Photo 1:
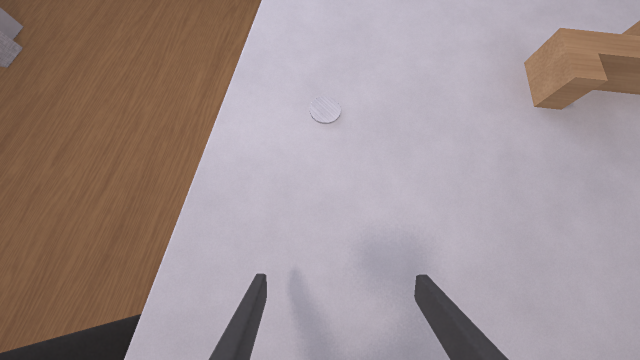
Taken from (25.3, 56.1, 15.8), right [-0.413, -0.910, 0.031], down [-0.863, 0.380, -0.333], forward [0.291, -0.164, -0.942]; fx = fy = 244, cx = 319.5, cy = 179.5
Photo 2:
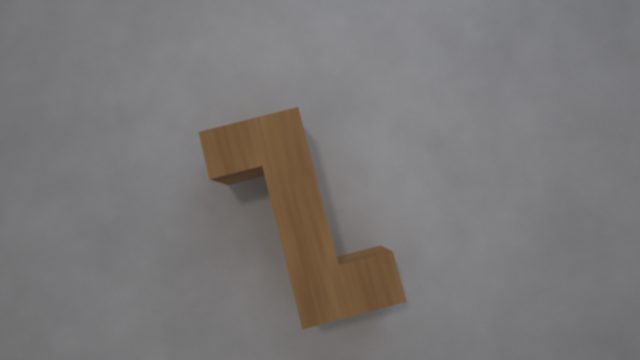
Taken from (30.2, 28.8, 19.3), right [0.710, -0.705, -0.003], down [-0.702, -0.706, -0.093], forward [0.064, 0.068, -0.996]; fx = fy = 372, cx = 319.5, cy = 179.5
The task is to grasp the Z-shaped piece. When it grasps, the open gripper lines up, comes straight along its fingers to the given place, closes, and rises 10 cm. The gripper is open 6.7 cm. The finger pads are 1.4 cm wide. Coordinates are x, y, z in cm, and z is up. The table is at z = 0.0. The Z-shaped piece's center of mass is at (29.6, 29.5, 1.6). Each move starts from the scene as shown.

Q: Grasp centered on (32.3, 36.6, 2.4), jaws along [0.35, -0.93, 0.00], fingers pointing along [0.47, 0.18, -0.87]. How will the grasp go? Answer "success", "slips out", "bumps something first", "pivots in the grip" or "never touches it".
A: bumps something first

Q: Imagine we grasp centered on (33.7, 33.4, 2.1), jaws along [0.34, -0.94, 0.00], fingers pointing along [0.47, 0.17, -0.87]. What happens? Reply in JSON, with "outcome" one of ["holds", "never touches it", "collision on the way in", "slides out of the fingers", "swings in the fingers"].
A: {"outcome": "slides out of the fingers"}

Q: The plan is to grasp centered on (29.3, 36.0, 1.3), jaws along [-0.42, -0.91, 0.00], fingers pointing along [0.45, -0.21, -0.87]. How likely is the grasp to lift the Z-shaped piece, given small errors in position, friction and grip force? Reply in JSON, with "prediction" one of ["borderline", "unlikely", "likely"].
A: {"prediction": "borderline"}

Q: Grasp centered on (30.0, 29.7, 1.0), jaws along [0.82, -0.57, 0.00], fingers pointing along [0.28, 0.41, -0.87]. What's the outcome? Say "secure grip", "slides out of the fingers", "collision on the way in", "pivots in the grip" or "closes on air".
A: secure grip

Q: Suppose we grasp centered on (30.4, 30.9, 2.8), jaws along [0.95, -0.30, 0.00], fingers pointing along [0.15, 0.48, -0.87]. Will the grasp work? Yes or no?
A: Yes

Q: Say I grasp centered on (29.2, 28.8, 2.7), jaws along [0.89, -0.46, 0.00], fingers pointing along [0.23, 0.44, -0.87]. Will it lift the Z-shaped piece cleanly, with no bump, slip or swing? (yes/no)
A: yes

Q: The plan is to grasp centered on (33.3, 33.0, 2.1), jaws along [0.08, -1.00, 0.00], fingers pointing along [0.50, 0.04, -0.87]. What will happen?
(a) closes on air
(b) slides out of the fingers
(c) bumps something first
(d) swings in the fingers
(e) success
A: b
